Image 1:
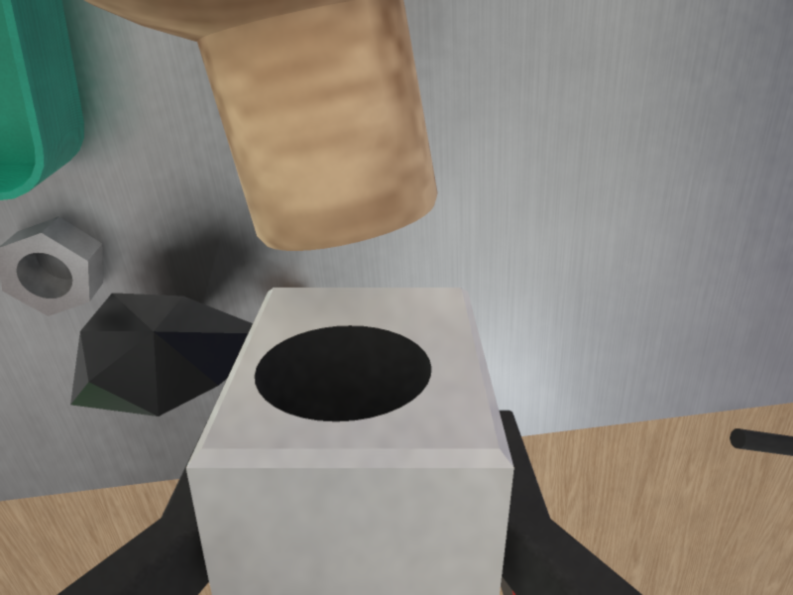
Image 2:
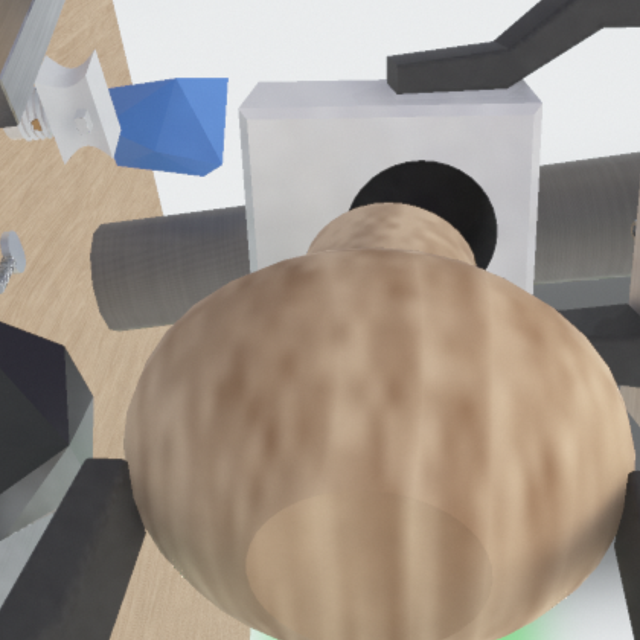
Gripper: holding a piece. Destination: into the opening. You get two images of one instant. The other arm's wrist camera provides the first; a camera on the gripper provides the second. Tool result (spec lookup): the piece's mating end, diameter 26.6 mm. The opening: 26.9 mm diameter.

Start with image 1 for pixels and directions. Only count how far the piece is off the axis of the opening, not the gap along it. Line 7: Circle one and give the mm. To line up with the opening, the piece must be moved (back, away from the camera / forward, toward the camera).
Forward, toward the camera, 5.4 mm
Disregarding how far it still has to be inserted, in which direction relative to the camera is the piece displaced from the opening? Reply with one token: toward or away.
away
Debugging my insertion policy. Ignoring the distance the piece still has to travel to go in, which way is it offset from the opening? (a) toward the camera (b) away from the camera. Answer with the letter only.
b
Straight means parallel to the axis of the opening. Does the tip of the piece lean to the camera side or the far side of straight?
It leans to the camera side, by 3.7°.
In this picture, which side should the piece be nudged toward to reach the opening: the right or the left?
It should be nudged toward the left.
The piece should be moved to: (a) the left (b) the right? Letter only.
a
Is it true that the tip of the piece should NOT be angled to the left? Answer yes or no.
no
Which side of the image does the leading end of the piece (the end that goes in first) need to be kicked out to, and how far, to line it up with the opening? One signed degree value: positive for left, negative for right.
11.2°
